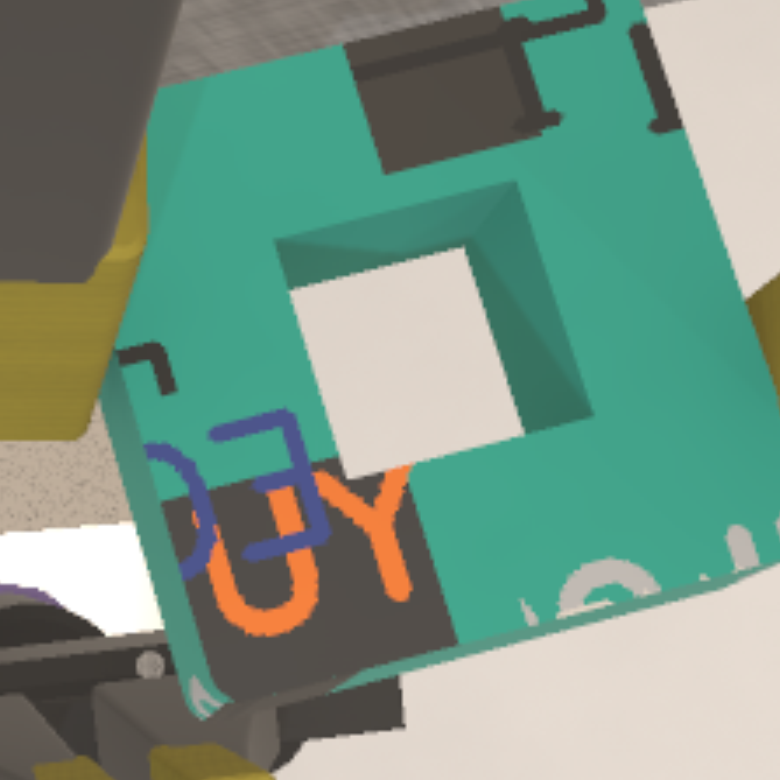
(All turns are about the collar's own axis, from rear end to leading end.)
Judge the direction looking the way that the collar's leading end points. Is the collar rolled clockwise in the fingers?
No
